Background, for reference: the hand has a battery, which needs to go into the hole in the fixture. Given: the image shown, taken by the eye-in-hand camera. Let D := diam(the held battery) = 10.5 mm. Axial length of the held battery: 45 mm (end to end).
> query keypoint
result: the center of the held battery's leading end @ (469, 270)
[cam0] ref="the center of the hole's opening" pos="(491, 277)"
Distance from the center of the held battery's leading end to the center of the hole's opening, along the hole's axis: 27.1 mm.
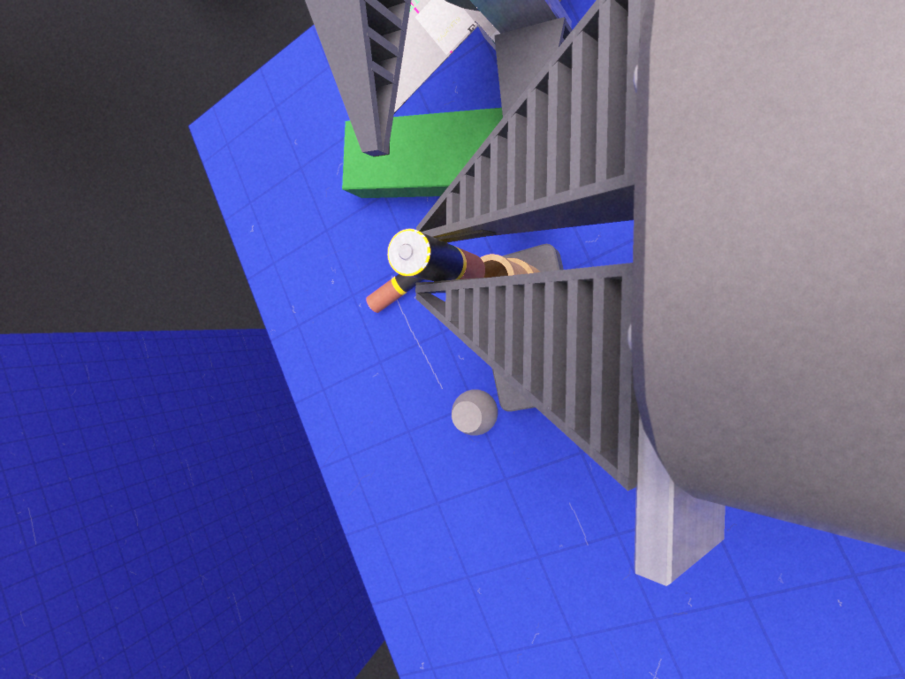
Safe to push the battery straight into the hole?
Yes. It's lined up and straight, so slide it straight in.
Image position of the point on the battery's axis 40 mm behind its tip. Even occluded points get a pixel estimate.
(415, 254)
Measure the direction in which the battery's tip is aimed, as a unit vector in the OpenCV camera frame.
[0.35, -0.04, 0.94]
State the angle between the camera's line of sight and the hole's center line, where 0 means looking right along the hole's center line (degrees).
17°
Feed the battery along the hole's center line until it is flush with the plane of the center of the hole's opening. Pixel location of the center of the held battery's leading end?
(493, 277)
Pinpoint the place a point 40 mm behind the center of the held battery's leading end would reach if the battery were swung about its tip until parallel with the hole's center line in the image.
(414, 254)
